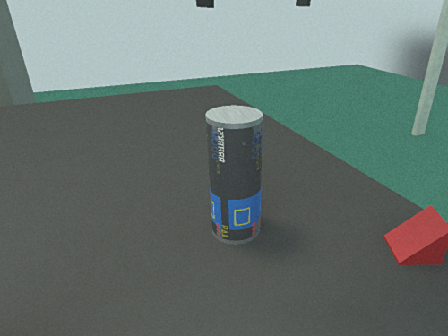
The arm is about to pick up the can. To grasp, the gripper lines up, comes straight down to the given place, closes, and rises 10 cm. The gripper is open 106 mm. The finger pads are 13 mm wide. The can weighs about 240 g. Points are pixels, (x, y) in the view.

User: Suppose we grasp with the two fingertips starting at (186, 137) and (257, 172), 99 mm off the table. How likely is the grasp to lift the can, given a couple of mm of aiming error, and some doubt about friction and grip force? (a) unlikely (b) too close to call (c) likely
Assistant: b
